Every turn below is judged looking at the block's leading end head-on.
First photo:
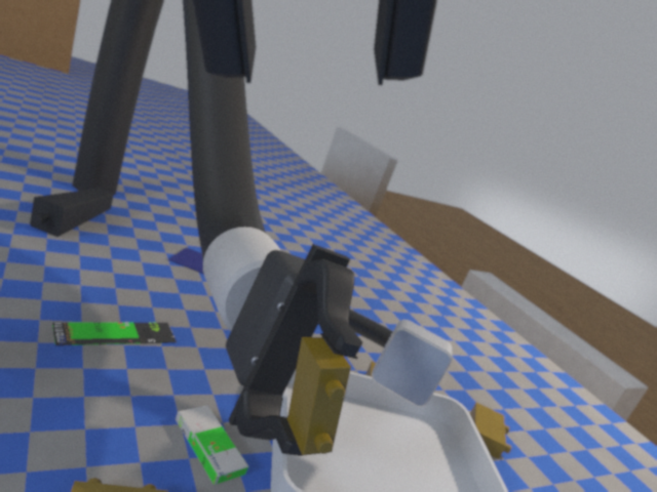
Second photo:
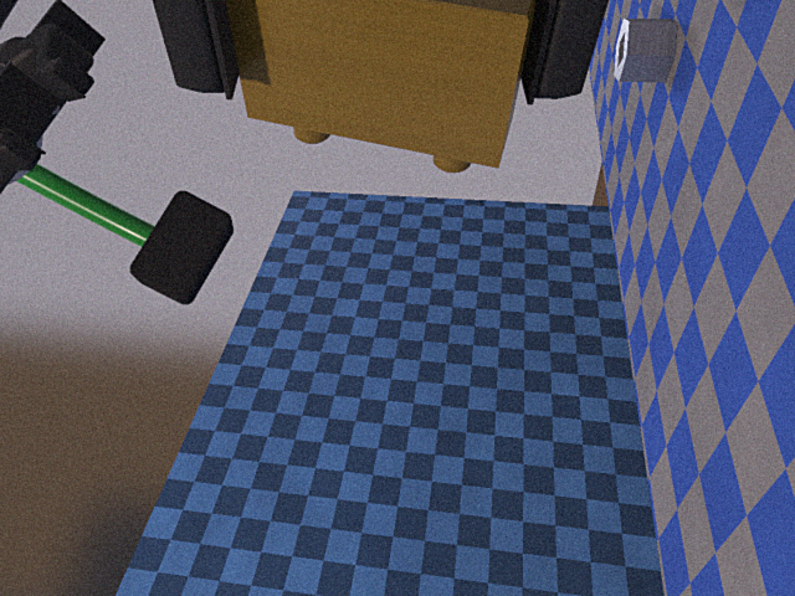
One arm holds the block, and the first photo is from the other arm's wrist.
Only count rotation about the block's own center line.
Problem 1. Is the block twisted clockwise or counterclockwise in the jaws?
counterclockwise
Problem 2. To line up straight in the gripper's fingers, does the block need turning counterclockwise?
no
